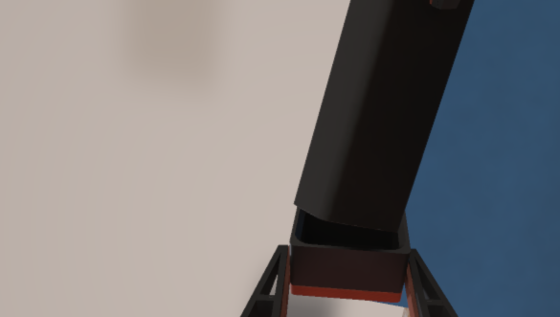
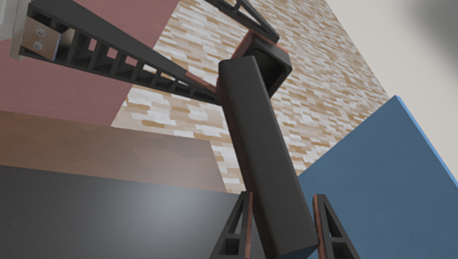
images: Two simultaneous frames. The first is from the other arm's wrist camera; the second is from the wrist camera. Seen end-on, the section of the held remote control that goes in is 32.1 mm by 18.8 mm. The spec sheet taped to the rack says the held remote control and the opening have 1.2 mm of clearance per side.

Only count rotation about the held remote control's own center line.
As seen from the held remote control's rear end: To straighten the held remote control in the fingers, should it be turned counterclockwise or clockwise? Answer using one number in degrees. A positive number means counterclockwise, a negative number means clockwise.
4
